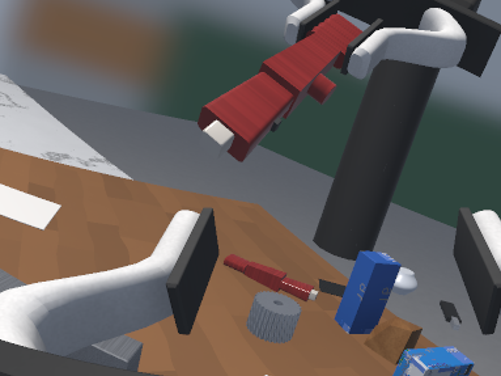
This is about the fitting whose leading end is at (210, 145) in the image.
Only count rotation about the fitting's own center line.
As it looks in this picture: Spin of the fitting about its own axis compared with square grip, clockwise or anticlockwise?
clockwise
